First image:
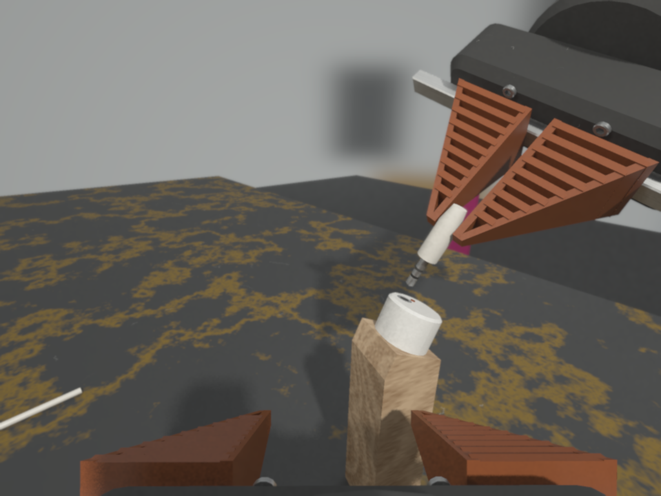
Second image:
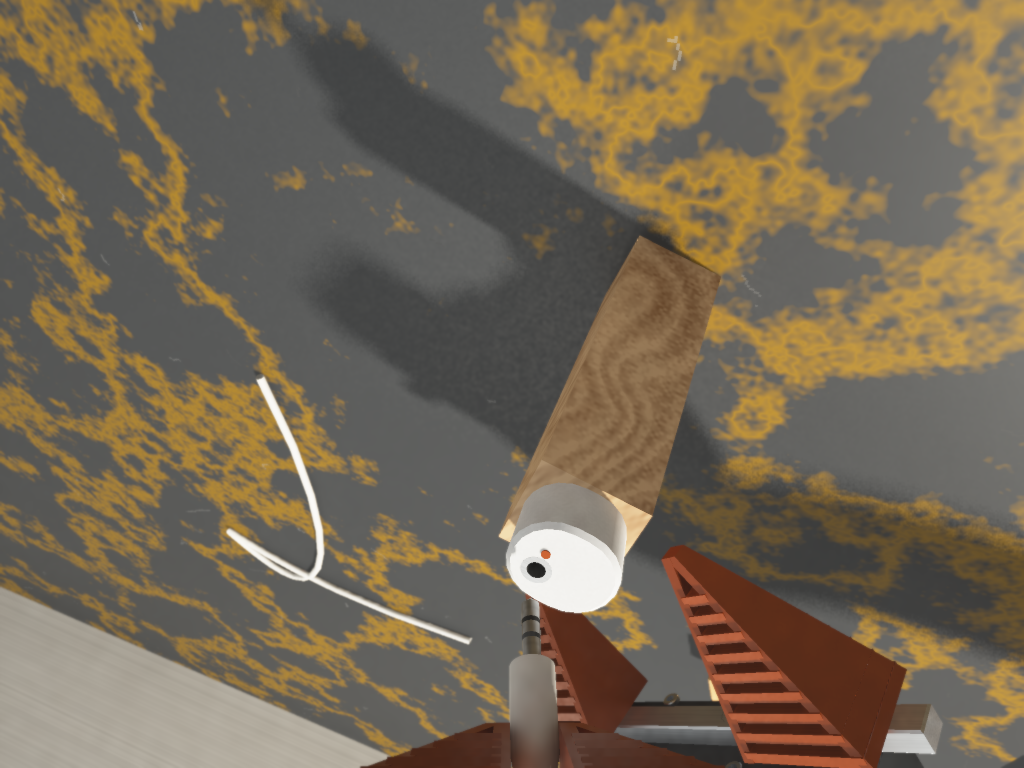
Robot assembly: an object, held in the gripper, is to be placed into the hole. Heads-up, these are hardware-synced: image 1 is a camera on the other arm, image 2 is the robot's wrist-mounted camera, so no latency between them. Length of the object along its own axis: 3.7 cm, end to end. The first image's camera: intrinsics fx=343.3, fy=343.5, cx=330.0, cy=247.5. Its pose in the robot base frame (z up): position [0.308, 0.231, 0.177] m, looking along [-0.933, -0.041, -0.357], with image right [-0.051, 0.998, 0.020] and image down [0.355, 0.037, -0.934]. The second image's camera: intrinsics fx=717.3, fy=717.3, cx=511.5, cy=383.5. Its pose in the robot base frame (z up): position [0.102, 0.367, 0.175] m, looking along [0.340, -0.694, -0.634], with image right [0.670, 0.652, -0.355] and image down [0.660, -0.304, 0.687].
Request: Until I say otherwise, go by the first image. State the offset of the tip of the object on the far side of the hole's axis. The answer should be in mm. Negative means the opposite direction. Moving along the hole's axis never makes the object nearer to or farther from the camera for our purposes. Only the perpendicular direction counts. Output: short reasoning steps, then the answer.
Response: The first image: tip at (409, 284), hole at (404, 298)
The second image: tip at (530, 602), hole at (536, 570)
Let g be the gap along the axis, d the offset away from the first image's camera, and s the offset to the right in the first image
s ≈ -0.8 mm
In the first image it looks 6.2 mm out along the axis: 0.97 g + 0.22 d = 6.2
In the second image it looks 6.3 mm out along the axis: 0.65 g - 0.64 d - 0.42 s = 6.3
Solving: g = 6.9 mm, d = -2.3 mm
Final answer: -2.3

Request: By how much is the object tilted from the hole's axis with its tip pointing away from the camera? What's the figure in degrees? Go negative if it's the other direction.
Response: 16

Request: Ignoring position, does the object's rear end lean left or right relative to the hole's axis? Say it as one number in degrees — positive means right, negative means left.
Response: 7
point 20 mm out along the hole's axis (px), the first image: (424, 255)
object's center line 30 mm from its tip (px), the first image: (449, 223)
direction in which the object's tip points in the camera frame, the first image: [-0.39, 0.80, 0.45]
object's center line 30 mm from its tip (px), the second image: (534, 756)
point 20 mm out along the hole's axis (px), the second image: (515, 641)
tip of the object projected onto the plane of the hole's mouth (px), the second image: (536, 579)
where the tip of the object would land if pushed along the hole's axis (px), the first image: (402, 299)

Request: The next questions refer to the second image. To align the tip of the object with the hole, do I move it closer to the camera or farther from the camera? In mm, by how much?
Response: closer, 2.4 mm

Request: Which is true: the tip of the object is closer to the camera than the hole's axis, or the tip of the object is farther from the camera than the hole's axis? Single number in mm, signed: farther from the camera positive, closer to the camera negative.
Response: 2.4

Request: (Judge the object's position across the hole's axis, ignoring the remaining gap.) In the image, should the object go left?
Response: Yes
